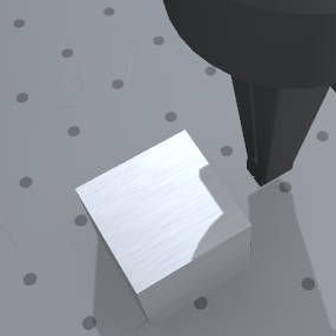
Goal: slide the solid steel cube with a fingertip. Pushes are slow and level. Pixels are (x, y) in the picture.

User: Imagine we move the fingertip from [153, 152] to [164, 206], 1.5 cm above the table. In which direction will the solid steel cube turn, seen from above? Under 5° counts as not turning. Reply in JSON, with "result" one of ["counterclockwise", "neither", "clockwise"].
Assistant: {"result": "neither"}
